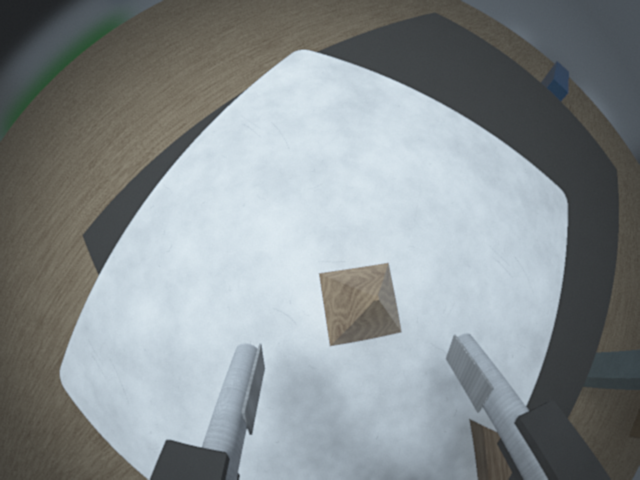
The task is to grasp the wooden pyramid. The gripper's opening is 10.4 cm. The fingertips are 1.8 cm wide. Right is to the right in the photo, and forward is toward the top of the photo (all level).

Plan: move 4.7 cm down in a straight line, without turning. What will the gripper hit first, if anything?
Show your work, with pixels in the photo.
Path of the gripper's tip: (362, 356) to (349, 347)
Height above the table: 6.0 cm to 1.2 cm
Nothing is in the way.
Answer: Nothing
